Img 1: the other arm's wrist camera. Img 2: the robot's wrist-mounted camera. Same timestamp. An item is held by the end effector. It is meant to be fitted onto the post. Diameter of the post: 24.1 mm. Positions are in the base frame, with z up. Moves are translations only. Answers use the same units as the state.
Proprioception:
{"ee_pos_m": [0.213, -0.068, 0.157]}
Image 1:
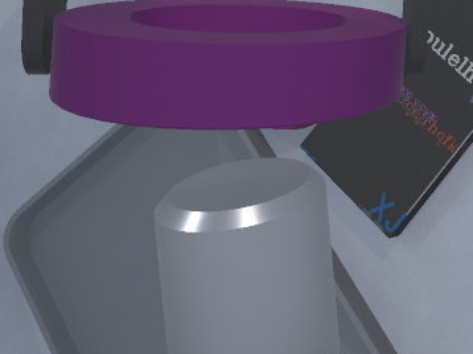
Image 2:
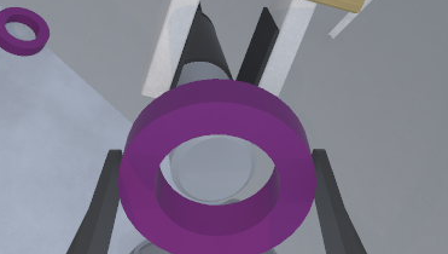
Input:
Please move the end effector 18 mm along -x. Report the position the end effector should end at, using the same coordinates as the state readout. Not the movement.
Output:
[0.195, -0.068, 0.157]
